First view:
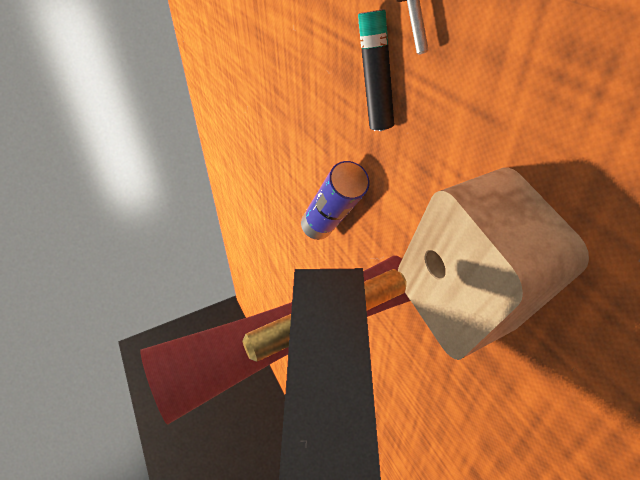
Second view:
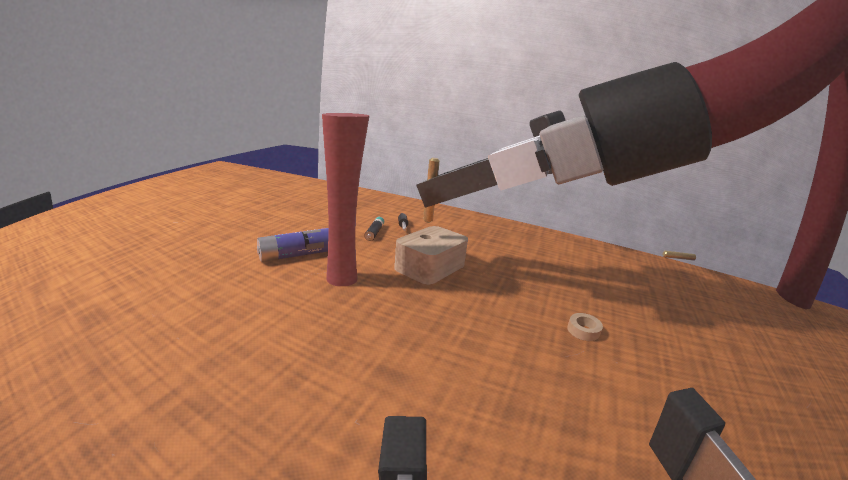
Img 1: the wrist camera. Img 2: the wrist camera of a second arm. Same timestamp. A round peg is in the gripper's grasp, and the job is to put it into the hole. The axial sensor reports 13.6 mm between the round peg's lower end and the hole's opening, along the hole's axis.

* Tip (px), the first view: (401, 279)
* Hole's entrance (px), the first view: (434, 264)
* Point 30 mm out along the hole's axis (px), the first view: (358, 298)
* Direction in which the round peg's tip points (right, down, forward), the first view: [0.87, -0.34, 0.35]
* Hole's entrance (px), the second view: (426, 236)
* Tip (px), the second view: (427, 221)
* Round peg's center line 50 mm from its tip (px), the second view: (434, 162)
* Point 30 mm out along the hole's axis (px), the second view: (429, 202)
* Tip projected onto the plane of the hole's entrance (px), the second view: (426, 236)
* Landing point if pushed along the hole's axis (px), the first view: (434, 264)
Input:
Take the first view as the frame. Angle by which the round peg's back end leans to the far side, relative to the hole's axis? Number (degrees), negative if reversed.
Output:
0.0
